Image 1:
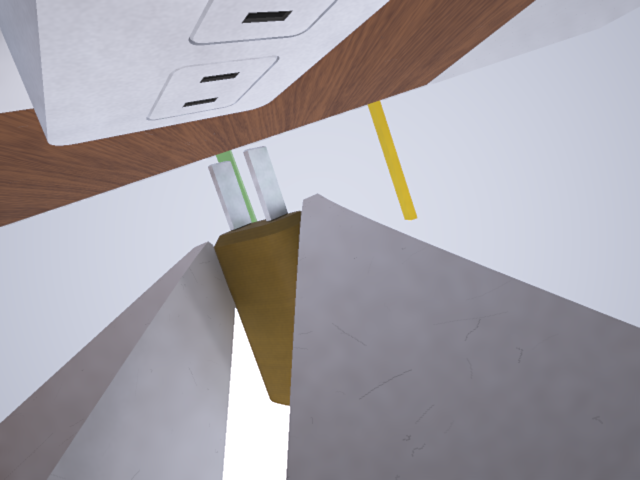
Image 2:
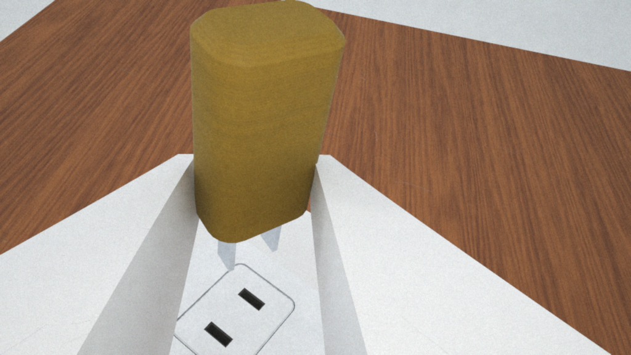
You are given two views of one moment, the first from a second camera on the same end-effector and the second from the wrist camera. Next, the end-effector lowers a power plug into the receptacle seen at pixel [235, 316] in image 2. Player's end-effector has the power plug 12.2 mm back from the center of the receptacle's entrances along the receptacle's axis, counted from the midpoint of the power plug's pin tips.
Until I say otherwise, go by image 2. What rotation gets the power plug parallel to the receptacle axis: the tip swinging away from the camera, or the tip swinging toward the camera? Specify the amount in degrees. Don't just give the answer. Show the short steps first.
If it were straight, the power plug would be seen about 34° from end-on
It's seen about 36° from end-on
Its rear end leans 36 - 34 = 2° away from the camera, so its tip points toward the camera
Answer: 2° away
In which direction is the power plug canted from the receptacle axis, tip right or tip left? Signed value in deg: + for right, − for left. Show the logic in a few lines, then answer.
Tip at (247, 252)
50 mm back along its center line: (264, 91)
If it were straight, that would be at (256, 97)
The difference has a component of 8.7 px right
At about 5.52 px/mm, that's 8.7 / 5.52 = 1.6 mm
Its rear end leans asin(1.6 / 50) = 2° that way, so its tip points left
Answer: -2
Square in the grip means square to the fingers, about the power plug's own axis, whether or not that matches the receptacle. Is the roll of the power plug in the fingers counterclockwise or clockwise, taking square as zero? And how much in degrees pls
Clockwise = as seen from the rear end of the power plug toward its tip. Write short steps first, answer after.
Across its tip, its midline runs from (223, 263) to (270, 242)
Square in the fingers, that would run from (220, 251) to (274, 254)
So it's rolled about 32° counterclockwise
Answer: 32° counterclockwise
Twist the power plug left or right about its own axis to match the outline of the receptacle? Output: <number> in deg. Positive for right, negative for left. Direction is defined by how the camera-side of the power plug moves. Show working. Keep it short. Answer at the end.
Across its tip, its midline runs from (223, 263) to (270, 242)
Matched to the receptacle, that would run from (229, 270) to (265, 236)
So it's rolled about 20° left
Answer: 20
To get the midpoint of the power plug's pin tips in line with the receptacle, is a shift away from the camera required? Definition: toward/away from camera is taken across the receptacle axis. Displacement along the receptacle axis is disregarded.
no
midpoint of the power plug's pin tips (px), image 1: (235, 155)
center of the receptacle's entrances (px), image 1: (209, 90)
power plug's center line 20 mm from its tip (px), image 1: (263, 235)
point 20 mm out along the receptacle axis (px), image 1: (244, 184)
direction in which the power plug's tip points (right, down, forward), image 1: [-0.30, -0.94, -0.16]
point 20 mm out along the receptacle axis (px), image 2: (236, 276)
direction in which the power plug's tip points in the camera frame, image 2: [-0.16, 0.71, 0.69]
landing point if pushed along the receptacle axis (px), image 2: (246, 277)
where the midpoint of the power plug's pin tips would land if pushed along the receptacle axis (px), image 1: (217, 105)
